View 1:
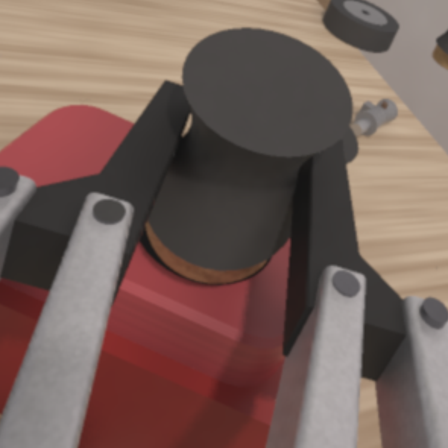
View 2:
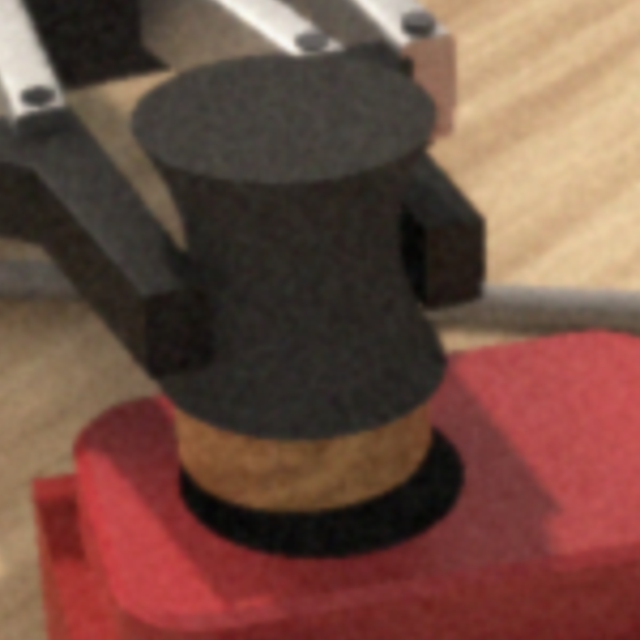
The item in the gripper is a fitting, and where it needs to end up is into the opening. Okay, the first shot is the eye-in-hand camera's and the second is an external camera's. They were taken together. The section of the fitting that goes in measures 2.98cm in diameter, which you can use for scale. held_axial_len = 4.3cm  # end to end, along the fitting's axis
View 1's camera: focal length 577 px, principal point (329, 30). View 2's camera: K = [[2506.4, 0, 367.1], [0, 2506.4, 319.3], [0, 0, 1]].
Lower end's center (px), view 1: (211, 227)
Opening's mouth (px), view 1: (207, 223)
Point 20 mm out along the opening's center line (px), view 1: (234, 157)
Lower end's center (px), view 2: (305, 450)
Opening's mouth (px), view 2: (321, 474)
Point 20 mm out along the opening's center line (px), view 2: (317, 329)
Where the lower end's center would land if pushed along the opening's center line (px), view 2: (306, 463)
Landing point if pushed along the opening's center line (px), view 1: (208, 233)

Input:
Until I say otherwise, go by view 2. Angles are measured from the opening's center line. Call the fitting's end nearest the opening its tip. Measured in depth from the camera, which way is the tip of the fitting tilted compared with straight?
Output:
Toward the camera

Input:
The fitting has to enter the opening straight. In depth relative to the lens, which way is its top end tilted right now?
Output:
Away from the lens

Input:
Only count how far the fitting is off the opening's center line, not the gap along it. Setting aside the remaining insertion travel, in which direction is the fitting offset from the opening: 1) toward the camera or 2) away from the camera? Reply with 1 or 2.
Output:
2

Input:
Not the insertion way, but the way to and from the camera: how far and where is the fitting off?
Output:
2.4 mm too far from the camera

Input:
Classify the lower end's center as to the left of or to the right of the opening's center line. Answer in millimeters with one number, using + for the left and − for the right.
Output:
1.8

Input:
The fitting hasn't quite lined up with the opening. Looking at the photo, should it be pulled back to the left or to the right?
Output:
It should be pulled back to the right.
